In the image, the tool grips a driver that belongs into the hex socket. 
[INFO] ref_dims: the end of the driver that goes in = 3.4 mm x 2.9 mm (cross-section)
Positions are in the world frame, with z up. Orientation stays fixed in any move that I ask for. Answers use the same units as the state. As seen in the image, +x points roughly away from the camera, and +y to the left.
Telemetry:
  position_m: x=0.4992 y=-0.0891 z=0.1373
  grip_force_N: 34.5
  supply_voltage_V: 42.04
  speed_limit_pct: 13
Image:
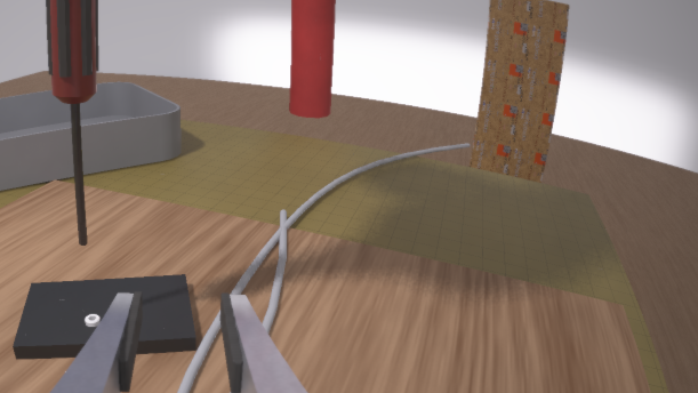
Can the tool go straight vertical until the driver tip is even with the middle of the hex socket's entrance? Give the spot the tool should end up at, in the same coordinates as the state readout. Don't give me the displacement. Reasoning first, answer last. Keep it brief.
Now at x=0.4992 y=-0.0891 z=0.1373
Move by x=0.0000 y=0.0000 z=-0.0335
x: 0.4992 + 0.0000 = 0.4992
y: -0.0891 + 0.0000 = -0.0891
z: 0.1373 - 0.0335 = 0.1038
Answer: x=0.4992 y=-0.0891 z=0.1038
